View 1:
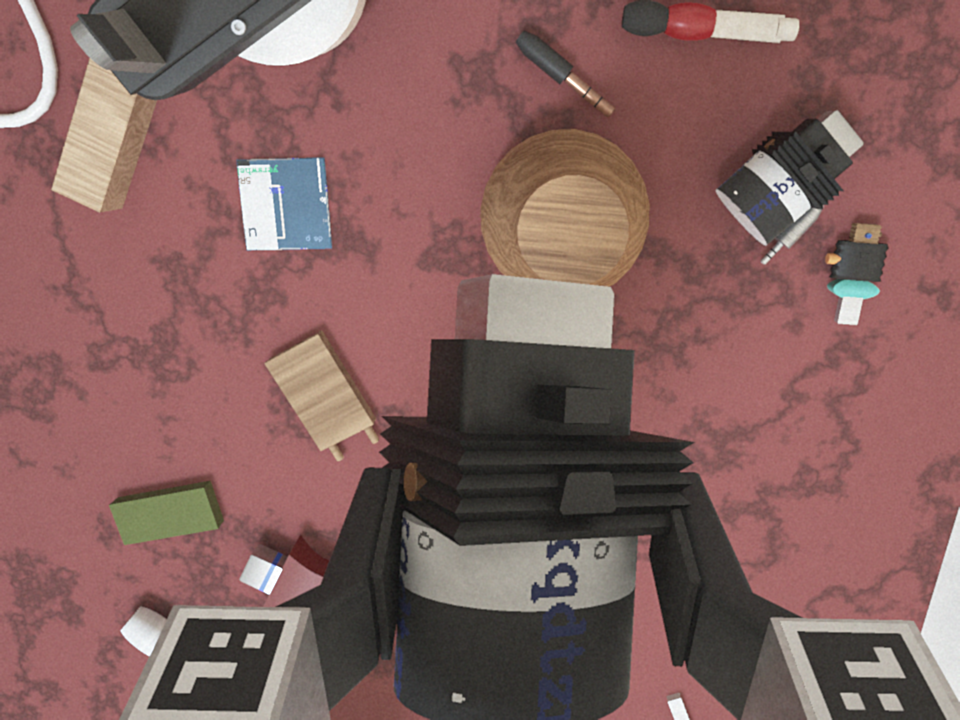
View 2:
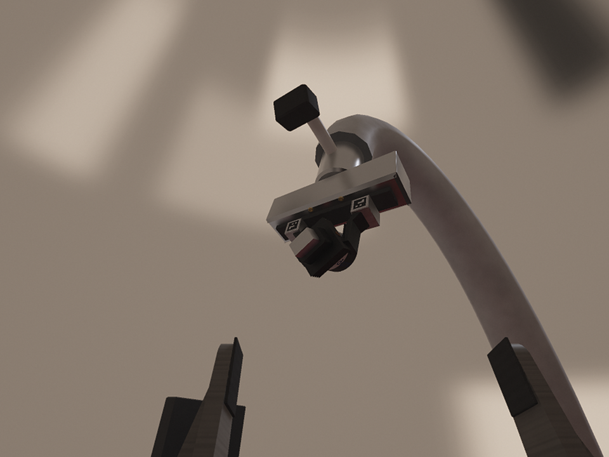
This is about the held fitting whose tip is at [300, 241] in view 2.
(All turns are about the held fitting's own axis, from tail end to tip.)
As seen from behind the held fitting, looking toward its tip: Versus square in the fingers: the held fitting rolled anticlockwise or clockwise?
Clockwise
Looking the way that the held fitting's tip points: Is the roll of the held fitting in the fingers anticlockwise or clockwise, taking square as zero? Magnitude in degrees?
Clockwise, 26 degrees
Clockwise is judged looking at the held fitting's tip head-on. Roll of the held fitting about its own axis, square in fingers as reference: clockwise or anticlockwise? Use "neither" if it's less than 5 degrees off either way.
Anticlockwise
